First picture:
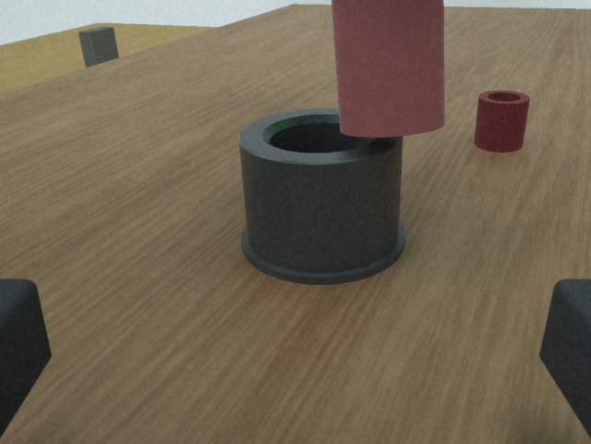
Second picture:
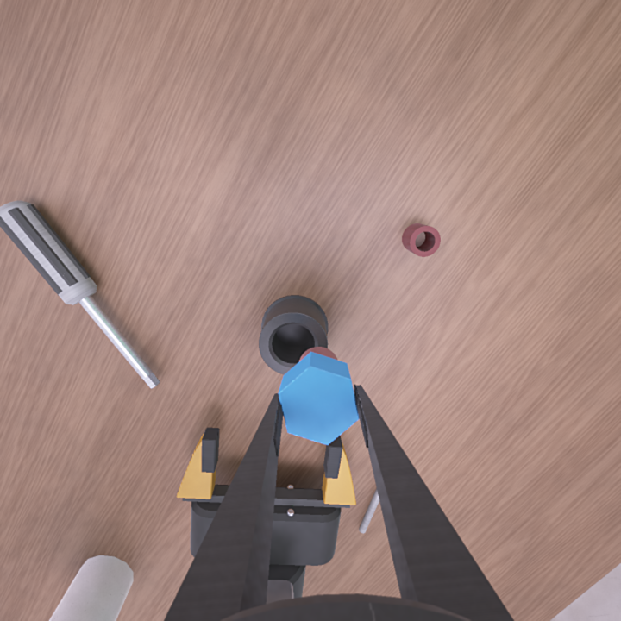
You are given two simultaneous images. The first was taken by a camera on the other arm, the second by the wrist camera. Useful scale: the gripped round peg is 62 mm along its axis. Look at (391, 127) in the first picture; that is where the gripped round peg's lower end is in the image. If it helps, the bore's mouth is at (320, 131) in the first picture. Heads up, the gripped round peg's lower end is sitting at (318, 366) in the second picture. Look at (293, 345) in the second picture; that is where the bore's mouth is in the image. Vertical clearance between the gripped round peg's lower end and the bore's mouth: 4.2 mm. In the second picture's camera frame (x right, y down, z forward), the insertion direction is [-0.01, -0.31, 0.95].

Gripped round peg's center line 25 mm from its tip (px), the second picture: (318, 379)
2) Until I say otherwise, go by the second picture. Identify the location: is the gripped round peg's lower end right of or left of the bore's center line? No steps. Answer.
Right
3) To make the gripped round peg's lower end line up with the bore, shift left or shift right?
Left
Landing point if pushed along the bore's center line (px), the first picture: (391, 143)
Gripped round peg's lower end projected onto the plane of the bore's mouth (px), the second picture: (318, 363)
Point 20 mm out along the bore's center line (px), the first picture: (318, 57)
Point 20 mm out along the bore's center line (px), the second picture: (292, 359)
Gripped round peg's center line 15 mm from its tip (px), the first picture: (389, 65)
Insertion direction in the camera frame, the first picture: [0.04, 0.88, 0.47]
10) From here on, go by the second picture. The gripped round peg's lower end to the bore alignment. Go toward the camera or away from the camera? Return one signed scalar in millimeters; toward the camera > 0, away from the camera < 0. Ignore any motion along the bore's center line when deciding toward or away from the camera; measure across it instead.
12.6
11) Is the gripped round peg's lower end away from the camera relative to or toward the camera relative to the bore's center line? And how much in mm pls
12.6 mm away
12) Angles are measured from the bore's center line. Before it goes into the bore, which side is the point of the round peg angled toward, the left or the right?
It's angled toward the right.
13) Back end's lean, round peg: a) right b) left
b
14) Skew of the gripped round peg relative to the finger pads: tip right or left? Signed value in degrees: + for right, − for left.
1
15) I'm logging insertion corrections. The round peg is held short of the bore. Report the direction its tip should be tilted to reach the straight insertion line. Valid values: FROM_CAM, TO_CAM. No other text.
TO_CAM
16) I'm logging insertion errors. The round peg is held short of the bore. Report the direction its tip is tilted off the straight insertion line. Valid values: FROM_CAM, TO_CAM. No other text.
FROM_CAM
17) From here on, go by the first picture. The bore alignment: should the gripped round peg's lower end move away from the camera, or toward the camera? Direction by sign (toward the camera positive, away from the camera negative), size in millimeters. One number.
-9.1
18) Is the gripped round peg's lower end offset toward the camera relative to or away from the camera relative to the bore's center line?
Toward
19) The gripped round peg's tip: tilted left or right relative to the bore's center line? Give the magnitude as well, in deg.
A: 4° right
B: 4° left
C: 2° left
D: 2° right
A
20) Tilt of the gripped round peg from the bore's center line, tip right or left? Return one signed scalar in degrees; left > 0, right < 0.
-4
